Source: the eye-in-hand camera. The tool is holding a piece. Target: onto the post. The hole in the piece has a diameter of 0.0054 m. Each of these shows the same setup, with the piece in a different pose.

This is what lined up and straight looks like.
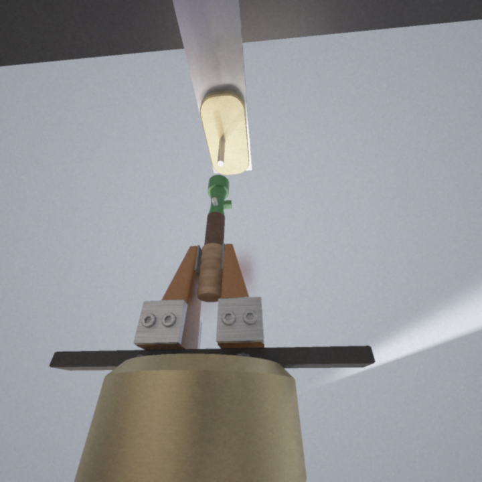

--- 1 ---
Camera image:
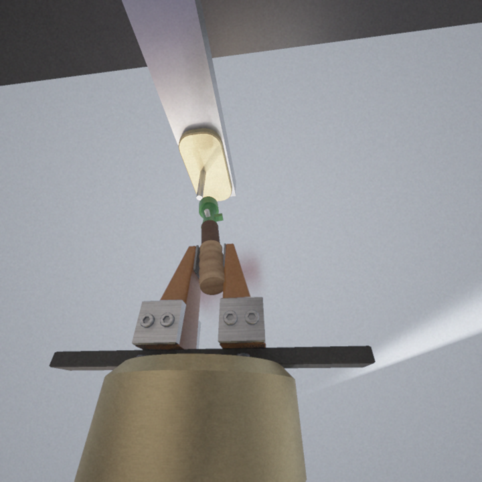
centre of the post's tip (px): [199, 198]
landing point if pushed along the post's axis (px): [209, 198]
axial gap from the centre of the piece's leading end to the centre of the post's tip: 6.6 mm

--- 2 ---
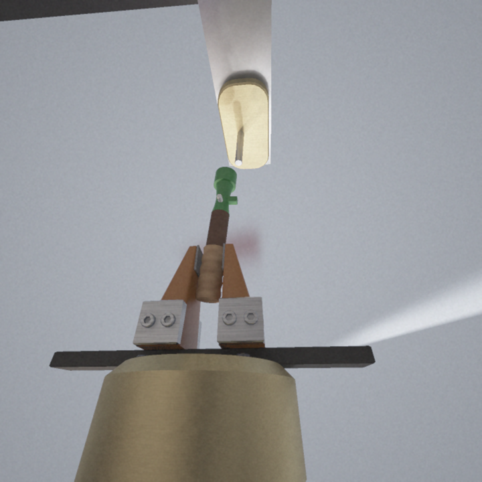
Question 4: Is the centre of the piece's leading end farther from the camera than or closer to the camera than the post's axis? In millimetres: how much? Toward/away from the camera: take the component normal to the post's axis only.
1.8 mm farther
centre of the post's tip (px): [238, 163]
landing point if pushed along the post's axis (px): [227, 163]
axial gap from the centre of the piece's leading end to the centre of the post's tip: 9.4 mm

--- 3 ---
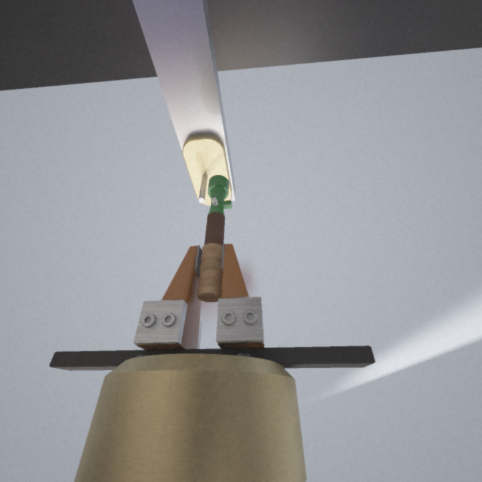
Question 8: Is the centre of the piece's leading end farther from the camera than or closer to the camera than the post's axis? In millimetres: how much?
24.1 mm closer
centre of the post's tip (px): [201, 200]
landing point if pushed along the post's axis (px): [219, 176]
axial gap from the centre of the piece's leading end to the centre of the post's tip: 7.2 mm

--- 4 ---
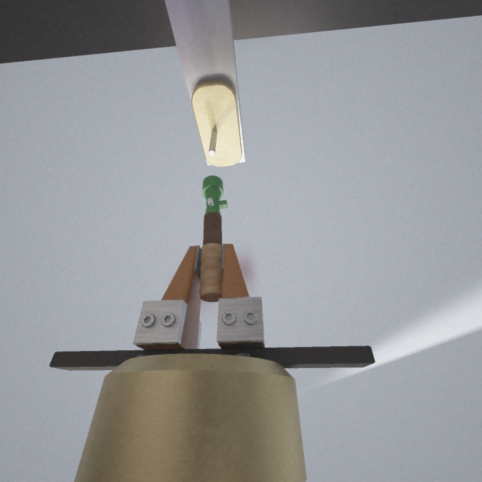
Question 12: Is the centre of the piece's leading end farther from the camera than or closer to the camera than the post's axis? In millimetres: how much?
3.6 mm farther
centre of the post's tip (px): [211, 153]
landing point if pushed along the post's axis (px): [215, 158]
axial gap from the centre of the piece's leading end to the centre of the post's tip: 27.5 mm
